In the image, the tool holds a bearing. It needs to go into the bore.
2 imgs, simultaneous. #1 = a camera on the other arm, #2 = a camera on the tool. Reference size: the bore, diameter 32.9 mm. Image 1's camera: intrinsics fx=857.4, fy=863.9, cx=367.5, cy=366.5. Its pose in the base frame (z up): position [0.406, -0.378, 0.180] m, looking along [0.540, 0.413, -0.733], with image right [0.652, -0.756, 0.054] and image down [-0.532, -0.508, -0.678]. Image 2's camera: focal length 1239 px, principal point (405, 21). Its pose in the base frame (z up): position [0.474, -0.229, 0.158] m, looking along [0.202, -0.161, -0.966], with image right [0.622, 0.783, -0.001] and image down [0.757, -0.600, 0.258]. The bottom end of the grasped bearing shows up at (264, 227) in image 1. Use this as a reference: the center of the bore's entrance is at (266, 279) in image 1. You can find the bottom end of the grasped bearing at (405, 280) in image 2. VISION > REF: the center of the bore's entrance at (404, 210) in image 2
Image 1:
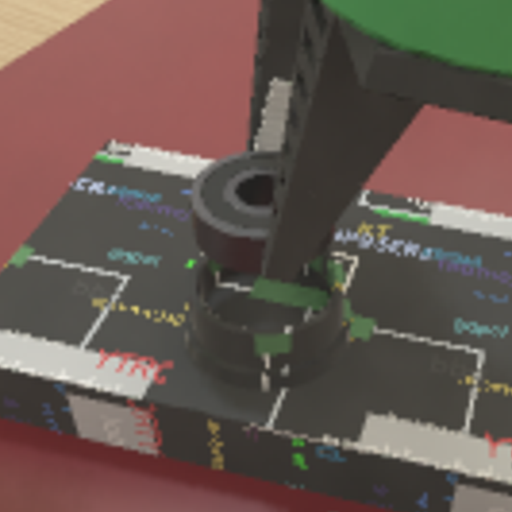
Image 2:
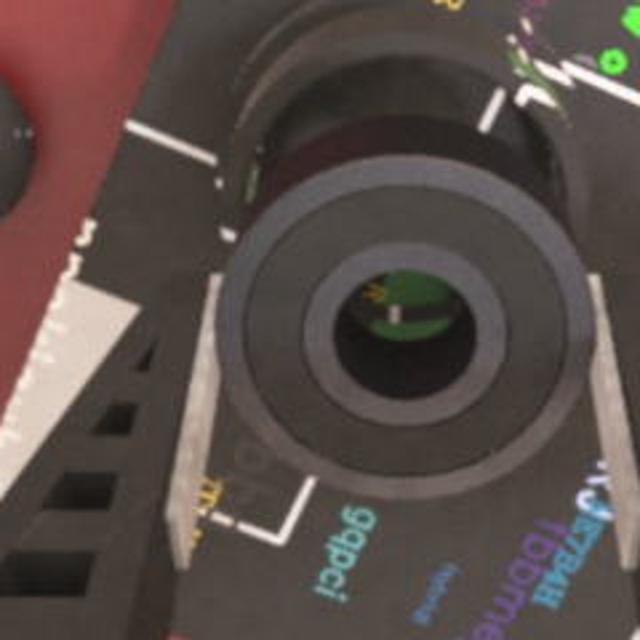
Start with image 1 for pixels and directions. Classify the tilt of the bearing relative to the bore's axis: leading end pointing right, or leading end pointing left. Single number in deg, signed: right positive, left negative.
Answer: -0.1
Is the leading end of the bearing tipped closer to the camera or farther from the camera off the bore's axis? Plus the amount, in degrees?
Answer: Farther, 0.1 degrees
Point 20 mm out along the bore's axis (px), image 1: (263, 212)
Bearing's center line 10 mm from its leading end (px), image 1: (263, 191)
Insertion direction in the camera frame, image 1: [-0.05, 0.68, 0.73]
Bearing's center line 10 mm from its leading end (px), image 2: (405, 334)
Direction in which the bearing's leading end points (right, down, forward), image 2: [0.00, -0.26, 0.97]
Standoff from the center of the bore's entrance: 15.6 mm
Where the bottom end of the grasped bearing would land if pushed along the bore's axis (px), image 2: (405, 211)
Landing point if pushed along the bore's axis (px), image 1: (266, 278)
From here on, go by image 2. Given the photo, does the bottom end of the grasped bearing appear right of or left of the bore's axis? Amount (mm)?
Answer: Right, 0.1 mm
